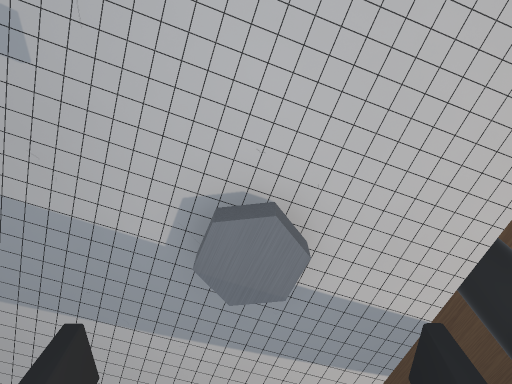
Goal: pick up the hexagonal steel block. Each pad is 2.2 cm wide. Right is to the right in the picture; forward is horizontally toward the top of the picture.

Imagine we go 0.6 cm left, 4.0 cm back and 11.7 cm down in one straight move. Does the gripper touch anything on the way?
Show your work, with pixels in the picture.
Path of the gripper's tip: (253, 352) to (245, 238)
Height above the table: 14.7 cm to 3.0 cm
Nothing is in the way.
Answer: No.
